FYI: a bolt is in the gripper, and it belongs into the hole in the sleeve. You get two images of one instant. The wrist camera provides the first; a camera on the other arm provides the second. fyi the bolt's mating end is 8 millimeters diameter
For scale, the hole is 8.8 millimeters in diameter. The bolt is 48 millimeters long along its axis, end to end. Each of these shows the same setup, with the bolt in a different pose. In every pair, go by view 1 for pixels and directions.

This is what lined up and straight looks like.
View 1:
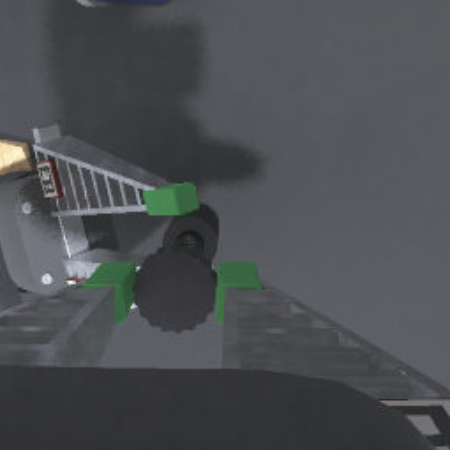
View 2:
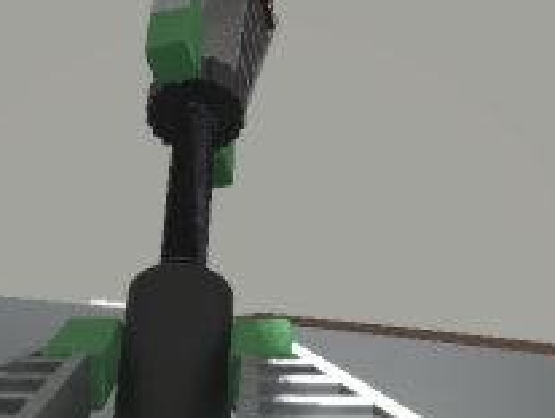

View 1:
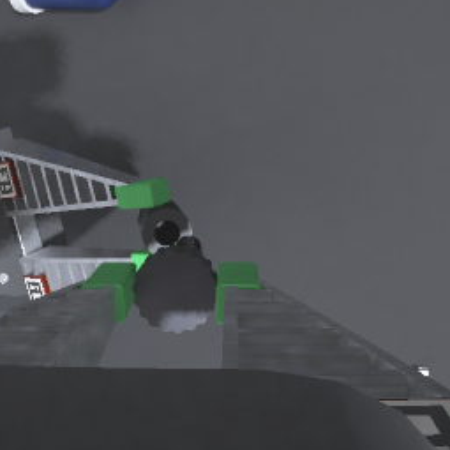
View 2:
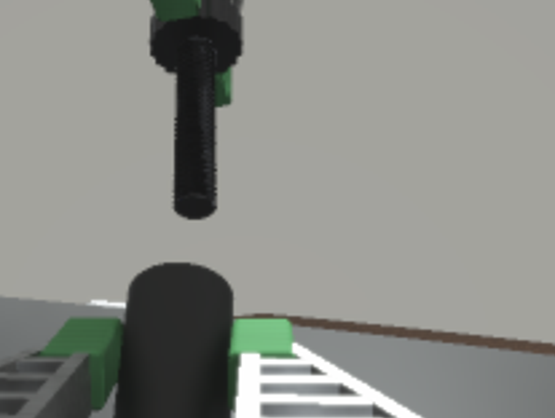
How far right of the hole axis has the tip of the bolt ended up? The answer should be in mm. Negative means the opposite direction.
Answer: 4.2
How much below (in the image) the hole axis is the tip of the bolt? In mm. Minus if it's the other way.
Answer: -0.1
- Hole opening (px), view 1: (167, 233)

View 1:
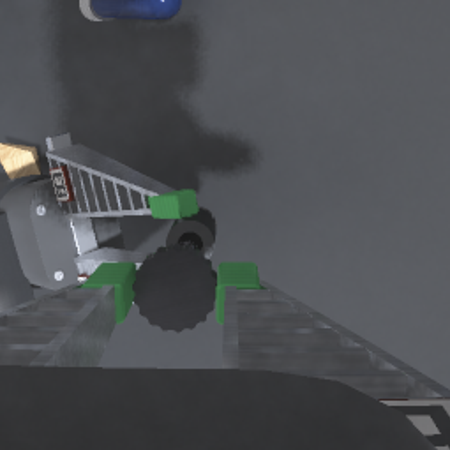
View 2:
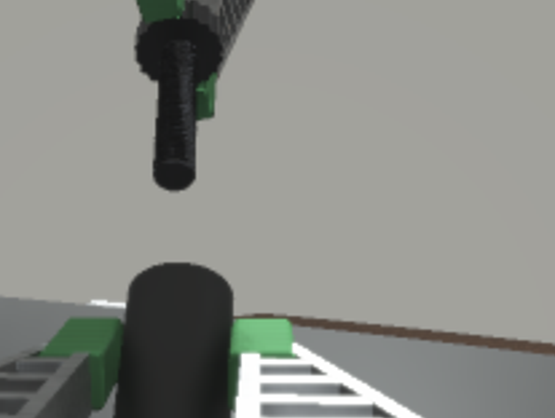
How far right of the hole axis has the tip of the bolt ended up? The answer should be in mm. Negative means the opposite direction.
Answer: 1.1
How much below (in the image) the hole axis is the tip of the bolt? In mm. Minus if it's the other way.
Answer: -3.5
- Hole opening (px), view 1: (190, 244)

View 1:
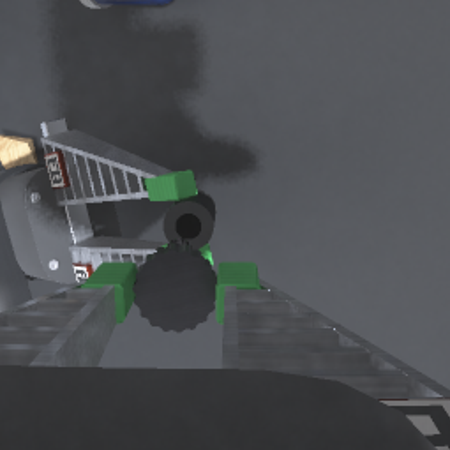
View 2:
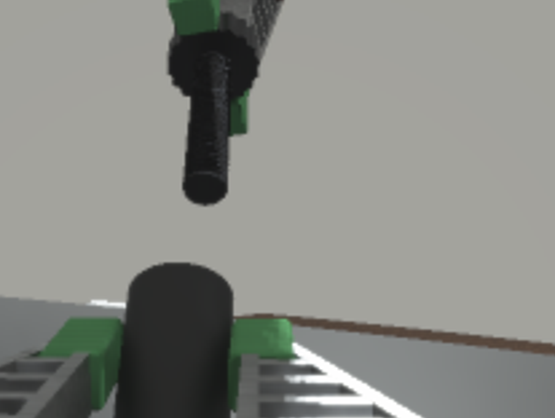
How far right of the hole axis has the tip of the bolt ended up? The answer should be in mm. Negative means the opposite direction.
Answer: -1.3
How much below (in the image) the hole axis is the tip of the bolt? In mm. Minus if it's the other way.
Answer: 3.2
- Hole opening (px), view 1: (188, 226)

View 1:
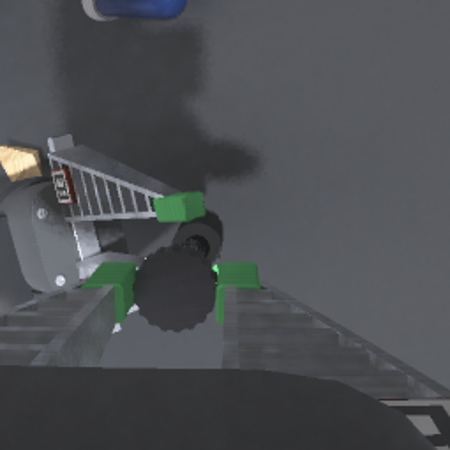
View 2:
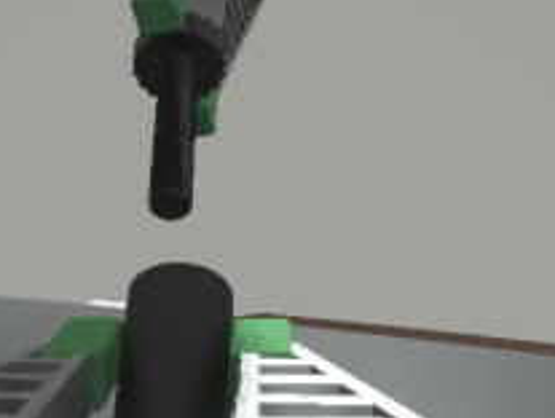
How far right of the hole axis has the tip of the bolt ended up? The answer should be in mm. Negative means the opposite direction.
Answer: 0.0
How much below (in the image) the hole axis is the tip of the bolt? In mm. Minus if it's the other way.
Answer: -3.3
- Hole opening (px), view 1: (196, 248)

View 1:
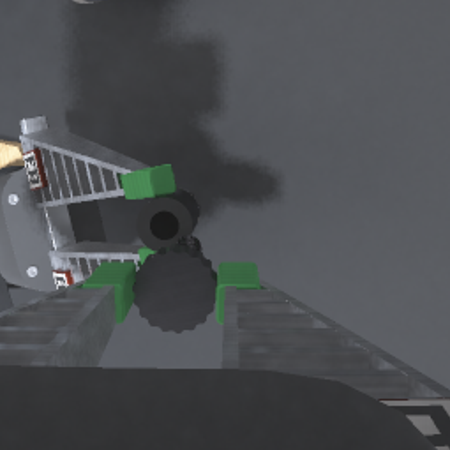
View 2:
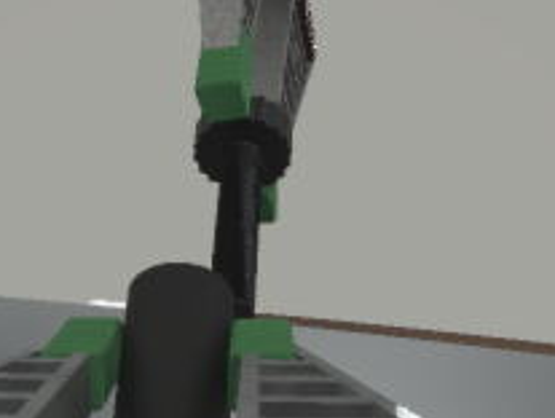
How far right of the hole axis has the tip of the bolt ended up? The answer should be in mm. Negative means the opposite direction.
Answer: 7.3
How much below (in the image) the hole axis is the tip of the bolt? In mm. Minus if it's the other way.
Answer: 6.5
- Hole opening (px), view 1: (164, 225)
